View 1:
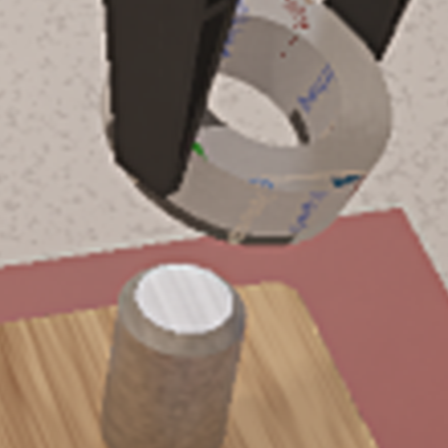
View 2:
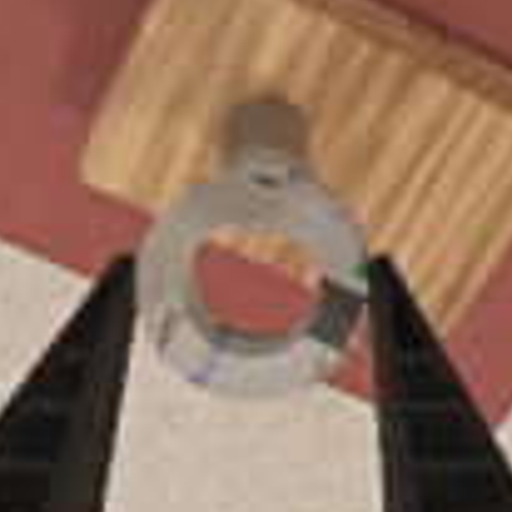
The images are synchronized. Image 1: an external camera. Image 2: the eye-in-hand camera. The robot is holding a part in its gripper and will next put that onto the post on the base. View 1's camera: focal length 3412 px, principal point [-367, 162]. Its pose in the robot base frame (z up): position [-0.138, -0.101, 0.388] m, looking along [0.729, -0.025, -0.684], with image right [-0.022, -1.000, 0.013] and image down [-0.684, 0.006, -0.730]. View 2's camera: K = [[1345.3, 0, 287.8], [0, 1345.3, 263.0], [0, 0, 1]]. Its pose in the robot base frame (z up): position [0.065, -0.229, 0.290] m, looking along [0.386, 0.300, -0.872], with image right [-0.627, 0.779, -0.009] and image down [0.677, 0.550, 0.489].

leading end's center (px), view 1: [225, 137]
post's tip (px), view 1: [184, 298]
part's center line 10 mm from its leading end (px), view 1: [262, 83]
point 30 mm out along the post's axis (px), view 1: [217, 109]
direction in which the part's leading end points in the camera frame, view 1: [-0.26, 0.58, 0.77]
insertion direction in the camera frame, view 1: [-0.01, 0.73, 0.68]
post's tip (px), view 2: [262, 196]
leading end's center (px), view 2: [259, 272]
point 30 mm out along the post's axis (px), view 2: [257, 294]
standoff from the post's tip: 0.0273 m
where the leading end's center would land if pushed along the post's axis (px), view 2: [264, 184]
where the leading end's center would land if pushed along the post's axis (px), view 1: [195, 308]

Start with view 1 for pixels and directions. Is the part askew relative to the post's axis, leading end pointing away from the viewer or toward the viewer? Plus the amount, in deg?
6° away

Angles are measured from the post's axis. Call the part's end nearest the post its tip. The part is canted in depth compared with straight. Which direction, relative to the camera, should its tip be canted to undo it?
Toward the camera

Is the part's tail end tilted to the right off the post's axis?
yes

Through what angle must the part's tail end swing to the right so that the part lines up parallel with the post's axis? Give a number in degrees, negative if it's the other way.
-16

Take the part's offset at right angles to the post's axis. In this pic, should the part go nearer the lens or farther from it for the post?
Farther

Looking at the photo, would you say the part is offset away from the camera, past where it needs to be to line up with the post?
No
